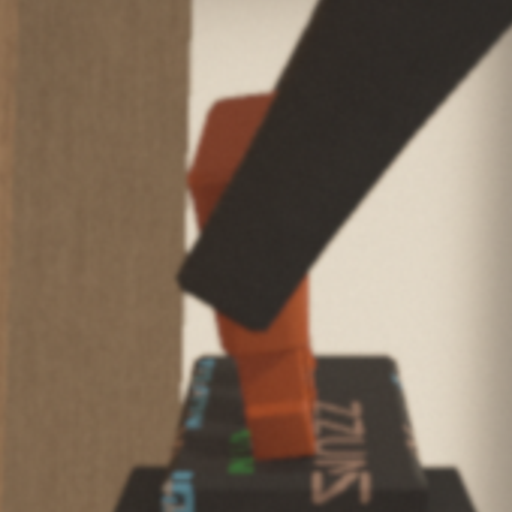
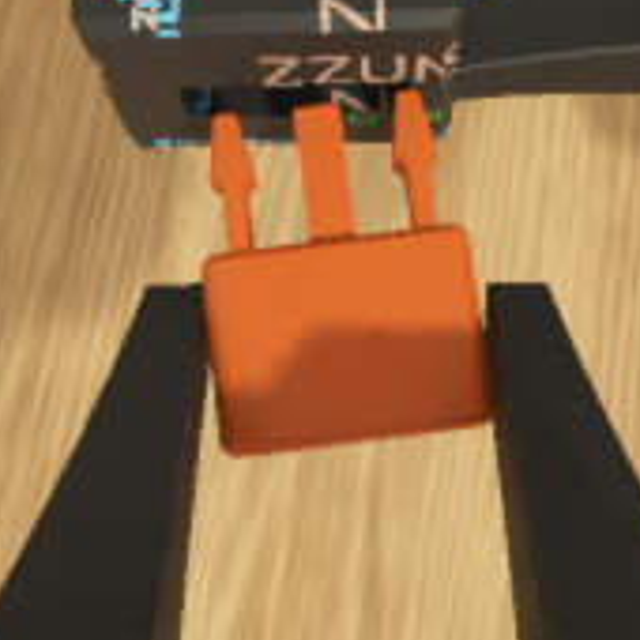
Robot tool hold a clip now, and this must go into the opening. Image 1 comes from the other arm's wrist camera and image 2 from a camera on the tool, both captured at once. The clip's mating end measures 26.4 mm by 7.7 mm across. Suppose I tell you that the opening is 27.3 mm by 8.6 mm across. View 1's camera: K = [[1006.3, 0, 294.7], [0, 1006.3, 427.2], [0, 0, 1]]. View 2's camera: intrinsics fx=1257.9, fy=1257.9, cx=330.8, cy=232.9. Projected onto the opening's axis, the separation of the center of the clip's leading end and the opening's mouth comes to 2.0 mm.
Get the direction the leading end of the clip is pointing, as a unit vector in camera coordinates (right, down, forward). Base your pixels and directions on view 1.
[0.13, 0.83, 0.54]

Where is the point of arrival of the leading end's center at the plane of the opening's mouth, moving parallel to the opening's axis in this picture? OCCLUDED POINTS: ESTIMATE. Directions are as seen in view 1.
(286, 420)

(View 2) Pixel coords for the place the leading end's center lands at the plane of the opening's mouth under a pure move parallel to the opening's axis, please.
(316, 97)

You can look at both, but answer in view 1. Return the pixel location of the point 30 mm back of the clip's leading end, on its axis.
(252, 196)

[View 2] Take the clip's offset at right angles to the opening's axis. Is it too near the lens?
Yes

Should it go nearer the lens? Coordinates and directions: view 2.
No

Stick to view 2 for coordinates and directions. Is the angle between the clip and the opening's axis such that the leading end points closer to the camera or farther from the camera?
Closer

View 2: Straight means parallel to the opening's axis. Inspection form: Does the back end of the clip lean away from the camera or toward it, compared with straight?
The back end leans 7° away from the camera.

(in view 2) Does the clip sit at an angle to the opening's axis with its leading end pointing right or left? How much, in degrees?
Left, 7°

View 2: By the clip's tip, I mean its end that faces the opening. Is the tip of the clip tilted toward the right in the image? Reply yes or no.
no

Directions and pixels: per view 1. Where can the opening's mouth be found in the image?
(283, 412)

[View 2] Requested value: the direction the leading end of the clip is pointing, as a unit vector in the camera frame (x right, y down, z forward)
[-0.13, -0.97, 0.21]

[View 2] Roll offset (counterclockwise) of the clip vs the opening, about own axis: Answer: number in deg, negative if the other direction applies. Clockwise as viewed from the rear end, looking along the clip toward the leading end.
-1

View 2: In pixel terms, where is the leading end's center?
(316, 113)

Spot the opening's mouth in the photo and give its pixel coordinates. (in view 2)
(296, 100)

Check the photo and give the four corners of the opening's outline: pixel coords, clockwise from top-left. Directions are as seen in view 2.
(176, 86), (411, 81), (411, 113), (187, 118)

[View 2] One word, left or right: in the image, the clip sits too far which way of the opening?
right

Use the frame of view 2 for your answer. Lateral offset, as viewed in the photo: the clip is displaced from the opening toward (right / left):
Right

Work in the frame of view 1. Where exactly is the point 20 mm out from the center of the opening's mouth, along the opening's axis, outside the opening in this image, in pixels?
(282, 274)

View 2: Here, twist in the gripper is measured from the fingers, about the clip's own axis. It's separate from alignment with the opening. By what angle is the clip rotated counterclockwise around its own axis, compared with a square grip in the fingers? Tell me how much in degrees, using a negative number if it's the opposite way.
1

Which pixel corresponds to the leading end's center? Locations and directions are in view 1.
(286, 407)

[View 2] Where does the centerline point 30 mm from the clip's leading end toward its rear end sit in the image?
(349, 366)
